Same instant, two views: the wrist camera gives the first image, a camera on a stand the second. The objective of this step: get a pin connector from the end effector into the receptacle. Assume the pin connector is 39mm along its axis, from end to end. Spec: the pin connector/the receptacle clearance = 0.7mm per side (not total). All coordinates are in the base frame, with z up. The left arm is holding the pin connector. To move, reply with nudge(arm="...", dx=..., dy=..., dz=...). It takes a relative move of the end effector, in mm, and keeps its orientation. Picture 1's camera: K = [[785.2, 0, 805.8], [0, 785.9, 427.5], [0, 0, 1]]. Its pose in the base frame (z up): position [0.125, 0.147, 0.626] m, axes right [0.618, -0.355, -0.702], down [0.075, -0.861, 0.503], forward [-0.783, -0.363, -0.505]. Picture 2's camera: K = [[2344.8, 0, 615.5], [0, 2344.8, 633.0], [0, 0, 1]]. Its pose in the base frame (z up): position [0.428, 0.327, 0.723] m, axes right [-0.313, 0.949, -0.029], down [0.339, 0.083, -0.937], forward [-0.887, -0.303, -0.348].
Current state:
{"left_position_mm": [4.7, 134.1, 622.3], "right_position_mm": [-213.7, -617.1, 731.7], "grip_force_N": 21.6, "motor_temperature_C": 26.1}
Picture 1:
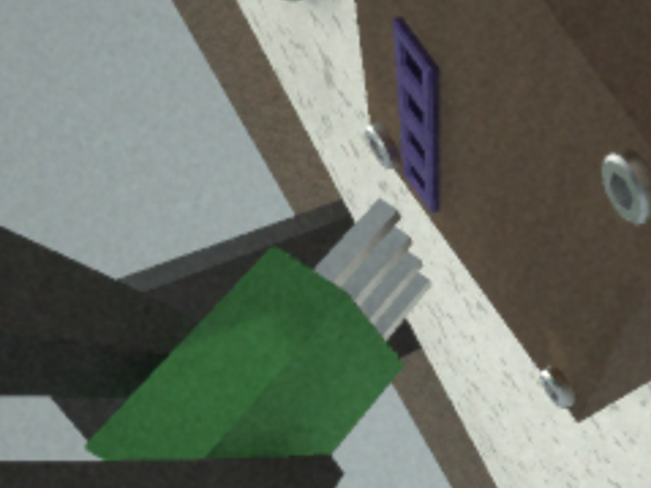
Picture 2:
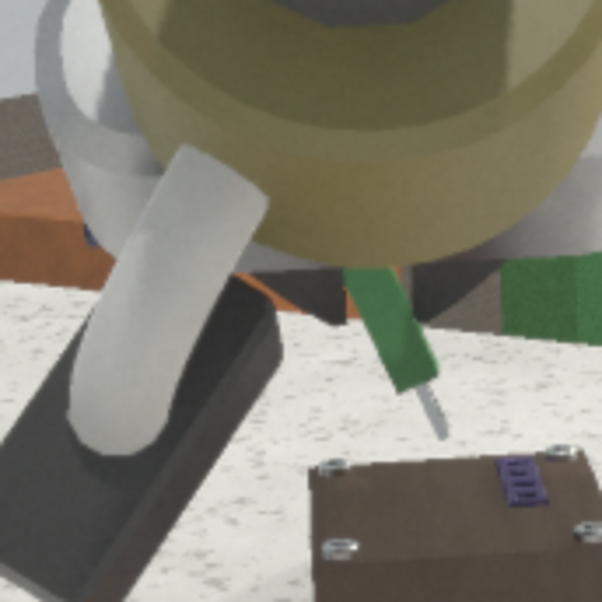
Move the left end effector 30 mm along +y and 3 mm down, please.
nudge(arm="left", dx=0.0, dy=30.0, dz=-3.0)
